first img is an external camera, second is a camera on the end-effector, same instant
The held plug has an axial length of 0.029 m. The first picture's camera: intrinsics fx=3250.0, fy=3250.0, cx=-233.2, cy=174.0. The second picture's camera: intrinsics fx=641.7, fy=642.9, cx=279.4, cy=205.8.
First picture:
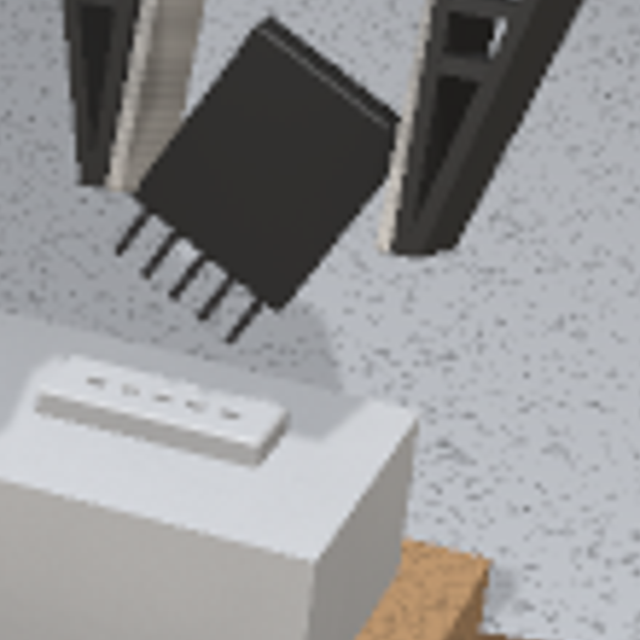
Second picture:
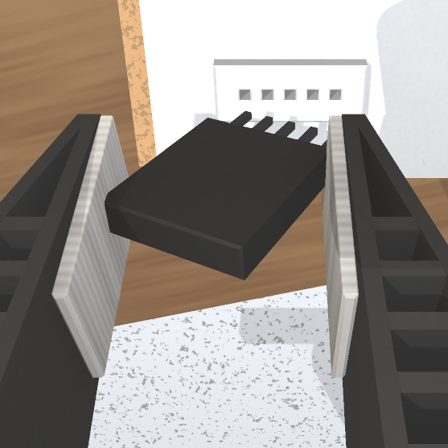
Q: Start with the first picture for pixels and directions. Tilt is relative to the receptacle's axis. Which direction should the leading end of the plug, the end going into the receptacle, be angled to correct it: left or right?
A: right
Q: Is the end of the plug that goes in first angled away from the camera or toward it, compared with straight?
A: away
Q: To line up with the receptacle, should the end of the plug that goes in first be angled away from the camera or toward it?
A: toward
